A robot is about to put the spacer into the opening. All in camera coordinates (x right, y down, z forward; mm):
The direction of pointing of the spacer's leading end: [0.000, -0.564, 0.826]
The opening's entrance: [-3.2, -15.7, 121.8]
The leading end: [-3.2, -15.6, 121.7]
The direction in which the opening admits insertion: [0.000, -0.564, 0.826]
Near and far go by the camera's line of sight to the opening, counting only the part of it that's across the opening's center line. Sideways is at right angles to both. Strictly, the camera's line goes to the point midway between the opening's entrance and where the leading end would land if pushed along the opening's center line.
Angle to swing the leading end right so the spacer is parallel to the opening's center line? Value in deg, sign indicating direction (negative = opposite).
0
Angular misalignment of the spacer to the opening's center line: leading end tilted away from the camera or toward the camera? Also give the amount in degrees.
0 degrees
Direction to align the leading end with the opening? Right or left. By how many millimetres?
0 mm
